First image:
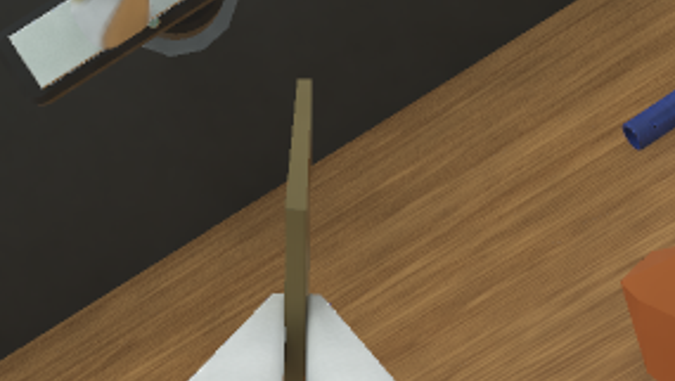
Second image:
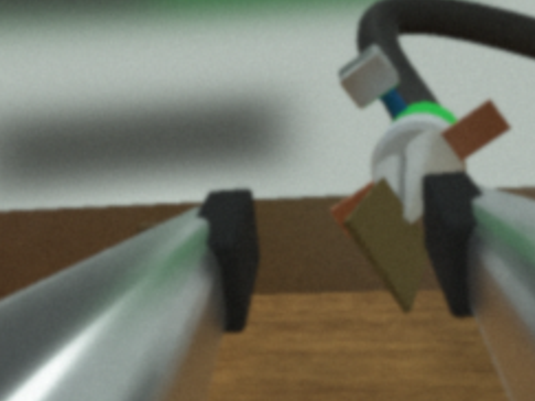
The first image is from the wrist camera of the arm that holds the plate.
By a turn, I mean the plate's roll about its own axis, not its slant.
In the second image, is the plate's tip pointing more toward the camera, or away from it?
Toward
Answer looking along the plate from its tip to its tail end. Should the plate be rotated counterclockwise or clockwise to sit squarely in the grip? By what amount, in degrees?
Counterclockwise, 1 degree
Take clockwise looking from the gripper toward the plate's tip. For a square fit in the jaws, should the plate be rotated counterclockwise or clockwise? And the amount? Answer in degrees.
Clockwise, 1 degree
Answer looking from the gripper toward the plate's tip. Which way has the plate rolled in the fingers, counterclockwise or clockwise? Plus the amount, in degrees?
Counterclockwise, 1 degree
